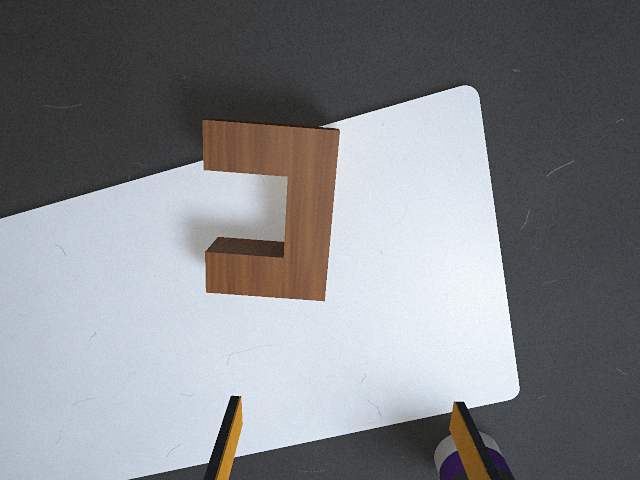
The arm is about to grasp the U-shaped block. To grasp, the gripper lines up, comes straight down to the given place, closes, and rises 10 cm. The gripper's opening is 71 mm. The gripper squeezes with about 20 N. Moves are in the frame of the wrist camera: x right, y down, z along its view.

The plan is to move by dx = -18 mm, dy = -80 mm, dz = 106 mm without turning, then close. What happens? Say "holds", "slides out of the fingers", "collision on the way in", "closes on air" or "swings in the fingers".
holds
